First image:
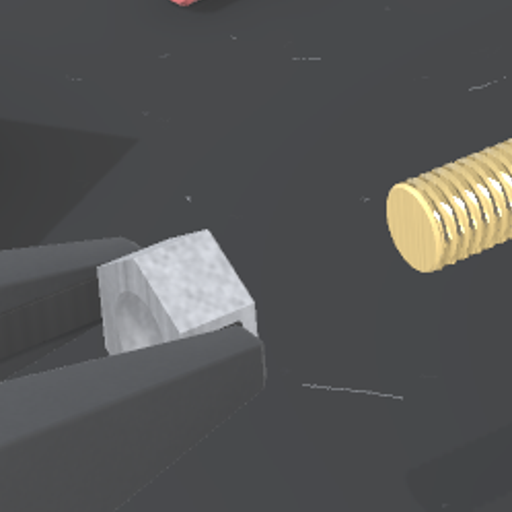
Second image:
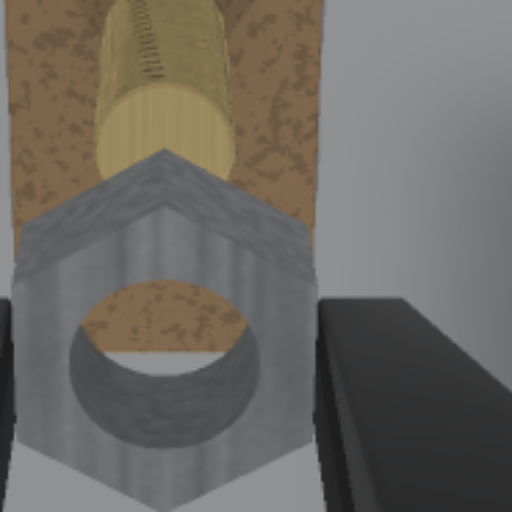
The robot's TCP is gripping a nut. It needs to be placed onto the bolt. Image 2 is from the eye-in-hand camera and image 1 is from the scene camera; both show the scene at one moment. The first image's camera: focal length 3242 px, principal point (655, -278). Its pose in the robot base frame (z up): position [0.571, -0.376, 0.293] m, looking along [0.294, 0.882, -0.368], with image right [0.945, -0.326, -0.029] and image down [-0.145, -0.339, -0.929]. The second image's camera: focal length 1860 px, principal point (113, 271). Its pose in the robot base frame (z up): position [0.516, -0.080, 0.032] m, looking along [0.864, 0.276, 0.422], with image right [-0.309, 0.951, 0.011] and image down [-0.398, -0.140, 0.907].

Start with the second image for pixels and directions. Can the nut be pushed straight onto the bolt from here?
Yes. It's lined up and straight, so slide it straight on.
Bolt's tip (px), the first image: (411, 229)
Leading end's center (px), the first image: (216, 310)
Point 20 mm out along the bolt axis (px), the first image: (274, 286)
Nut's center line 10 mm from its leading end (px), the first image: (143, 340)
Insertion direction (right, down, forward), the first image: [0.78, -0.25, 0.57]
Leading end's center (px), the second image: (164, 297)
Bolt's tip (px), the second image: (164, 149)
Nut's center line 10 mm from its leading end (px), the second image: (164, 364)
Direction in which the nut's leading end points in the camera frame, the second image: [0.02, -0.42, 0.91]
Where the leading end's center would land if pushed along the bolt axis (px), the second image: (164, 149)
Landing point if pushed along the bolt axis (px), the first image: (411, 229)
